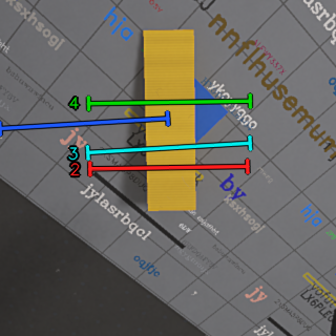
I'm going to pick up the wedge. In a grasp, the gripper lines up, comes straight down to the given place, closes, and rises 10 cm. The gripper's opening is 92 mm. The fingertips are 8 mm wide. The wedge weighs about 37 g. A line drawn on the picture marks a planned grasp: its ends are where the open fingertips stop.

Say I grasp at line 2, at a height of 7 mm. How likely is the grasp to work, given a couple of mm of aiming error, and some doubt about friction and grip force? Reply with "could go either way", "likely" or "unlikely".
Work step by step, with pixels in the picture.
Open fingertips: [90, 168] and [247, 166]
Way in: clear.
The fingers overlap it by 22 mm from their tips.
Width at the pads: 25 mm
Once gripped, the pads press on it head-on.
Weight: about 37 g
Center of mass: [170, 141], 17 mm horizontally from the middle of where it's gripped
The pads can hold that.
Answer: likely
